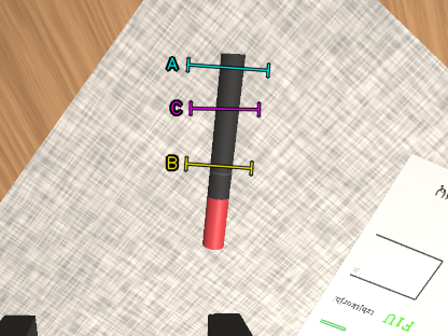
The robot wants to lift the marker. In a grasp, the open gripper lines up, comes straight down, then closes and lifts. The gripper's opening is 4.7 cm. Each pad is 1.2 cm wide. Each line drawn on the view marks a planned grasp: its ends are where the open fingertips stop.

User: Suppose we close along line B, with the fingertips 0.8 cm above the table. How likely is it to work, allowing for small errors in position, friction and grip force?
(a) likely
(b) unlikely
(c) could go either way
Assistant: a
